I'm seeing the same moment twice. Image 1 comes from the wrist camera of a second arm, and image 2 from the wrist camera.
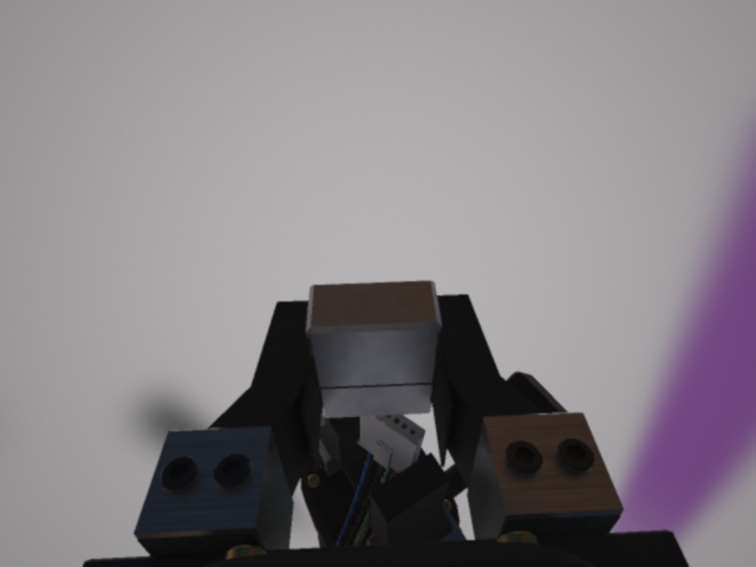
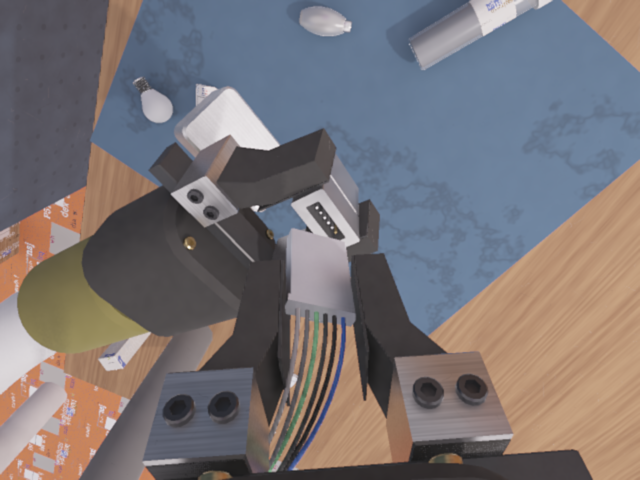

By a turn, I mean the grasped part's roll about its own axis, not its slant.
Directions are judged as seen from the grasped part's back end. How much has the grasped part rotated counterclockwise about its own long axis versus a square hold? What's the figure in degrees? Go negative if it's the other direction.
-23.2
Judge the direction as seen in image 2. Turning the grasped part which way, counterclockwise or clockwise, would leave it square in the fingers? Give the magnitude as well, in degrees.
counterclockwise, 23.2 degrees
